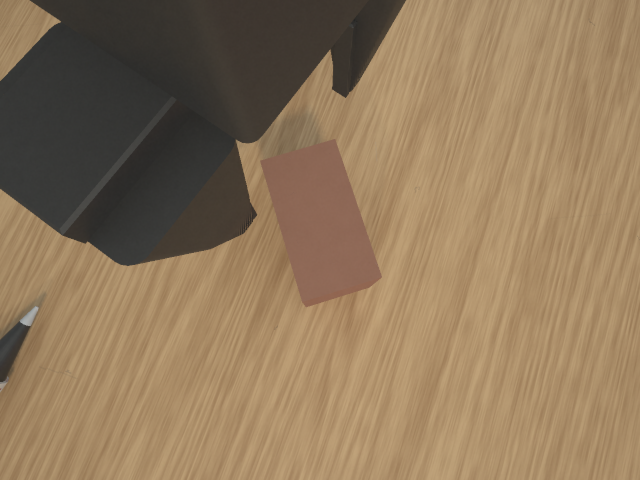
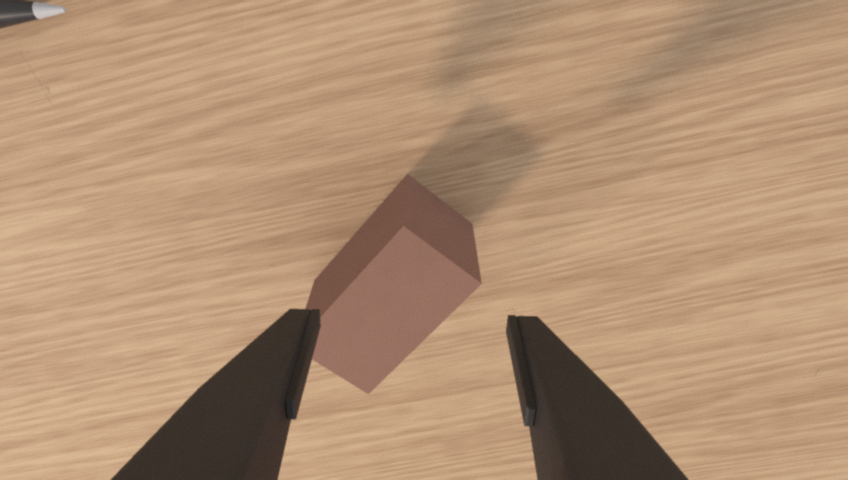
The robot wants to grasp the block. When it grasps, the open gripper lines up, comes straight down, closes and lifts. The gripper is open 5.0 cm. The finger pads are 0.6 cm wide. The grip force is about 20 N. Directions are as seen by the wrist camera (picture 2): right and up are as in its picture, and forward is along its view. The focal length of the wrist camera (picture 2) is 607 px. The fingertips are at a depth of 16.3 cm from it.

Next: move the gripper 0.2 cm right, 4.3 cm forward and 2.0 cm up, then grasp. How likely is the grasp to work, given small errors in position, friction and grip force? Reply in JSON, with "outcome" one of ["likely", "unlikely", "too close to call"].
{"outcome": "too close to call"}
